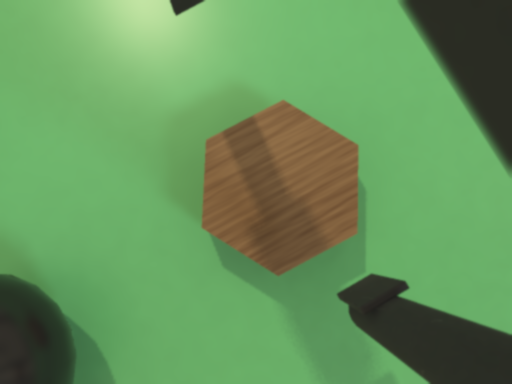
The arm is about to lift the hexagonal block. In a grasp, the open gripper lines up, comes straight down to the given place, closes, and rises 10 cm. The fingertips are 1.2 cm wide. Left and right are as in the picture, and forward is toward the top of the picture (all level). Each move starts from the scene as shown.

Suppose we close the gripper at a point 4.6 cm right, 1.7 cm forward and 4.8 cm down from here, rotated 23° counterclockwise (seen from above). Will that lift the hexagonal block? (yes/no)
no

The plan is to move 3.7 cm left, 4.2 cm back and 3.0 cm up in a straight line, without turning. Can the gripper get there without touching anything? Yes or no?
Yes

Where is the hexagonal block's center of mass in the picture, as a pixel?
[279, 189]

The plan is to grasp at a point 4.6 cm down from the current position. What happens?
It's held firmly, and lifts cleanly.

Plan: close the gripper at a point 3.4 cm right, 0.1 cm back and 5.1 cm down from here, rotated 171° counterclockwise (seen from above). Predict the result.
It slips out as the fingers close.

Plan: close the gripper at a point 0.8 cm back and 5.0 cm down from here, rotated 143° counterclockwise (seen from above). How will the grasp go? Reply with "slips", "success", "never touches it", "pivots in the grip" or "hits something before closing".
success

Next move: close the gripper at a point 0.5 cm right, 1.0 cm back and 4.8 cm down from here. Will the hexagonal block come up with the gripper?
Yes.

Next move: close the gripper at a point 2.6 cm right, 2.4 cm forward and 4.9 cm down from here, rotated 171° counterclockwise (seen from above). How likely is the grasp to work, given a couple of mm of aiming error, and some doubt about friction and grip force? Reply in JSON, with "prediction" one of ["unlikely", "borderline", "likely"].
{"prediction": "unlikely"}
